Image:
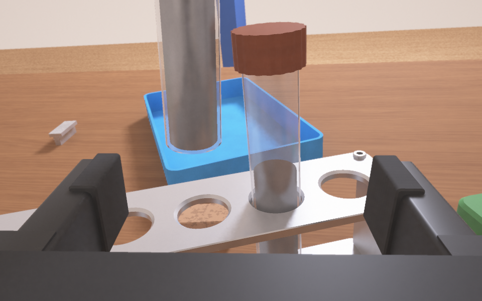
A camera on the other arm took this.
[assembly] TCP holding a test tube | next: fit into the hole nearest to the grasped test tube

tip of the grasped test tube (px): [194, 144]
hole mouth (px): [202, 210]
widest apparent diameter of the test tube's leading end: 50 px
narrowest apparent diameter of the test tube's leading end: 19 px
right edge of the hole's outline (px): [228, 205]
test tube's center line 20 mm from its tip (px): [191, 92]
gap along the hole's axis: 32 mm
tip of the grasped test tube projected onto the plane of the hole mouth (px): [204, 211]
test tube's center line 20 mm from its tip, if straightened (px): [186, 93]
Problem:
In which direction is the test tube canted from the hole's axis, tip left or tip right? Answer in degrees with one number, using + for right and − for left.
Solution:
-5.5
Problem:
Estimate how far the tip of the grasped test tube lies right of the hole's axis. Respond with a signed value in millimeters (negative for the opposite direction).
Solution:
1
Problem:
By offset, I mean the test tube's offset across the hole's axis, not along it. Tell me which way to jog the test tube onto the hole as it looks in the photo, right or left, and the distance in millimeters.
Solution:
Left, 1 millimeter
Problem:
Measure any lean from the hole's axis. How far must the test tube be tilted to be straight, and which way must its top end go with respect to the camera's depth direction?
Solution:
2.2 degrees, top end toward the camera
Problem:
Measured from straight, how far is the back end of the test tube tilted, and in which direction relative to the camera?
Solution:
2.2°, away from the camera
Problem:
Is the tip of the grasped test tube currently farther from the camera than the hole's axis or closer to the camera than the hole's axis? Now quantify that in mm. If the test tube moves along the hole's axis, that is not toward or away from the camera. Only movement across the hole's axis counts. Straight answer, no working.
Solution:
1 mm closer
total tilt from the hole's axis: 5.9°
